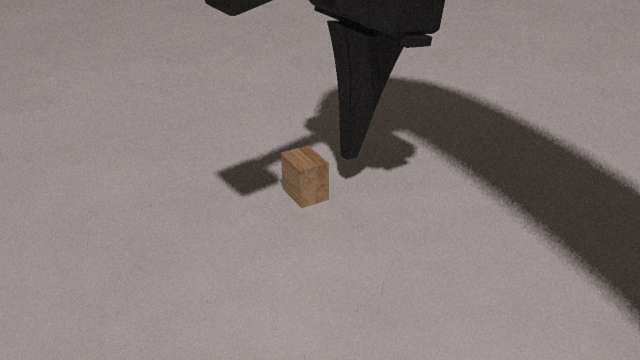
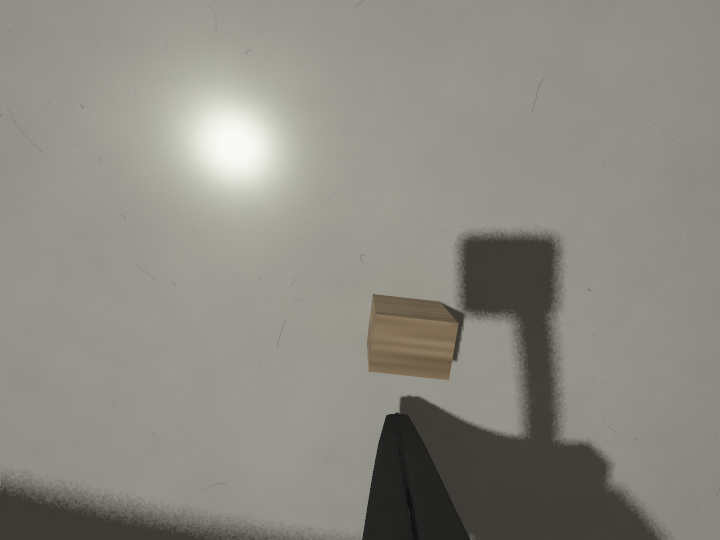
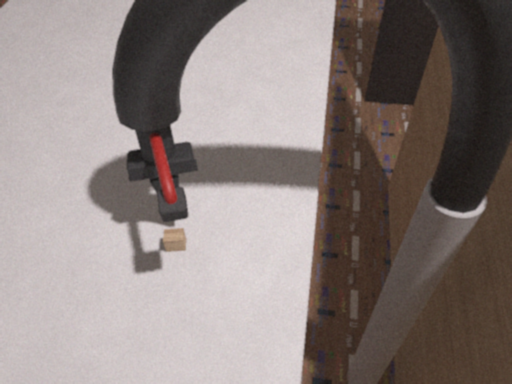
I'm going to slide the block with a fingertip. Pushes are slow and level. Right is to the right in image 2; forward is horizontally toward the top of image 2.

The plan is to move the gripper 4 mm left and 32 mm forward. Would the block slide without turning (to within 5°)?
No.

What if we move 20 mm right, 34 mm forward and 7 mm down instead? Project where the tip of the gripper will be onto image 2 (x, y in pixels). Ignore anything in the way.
[447, 331]
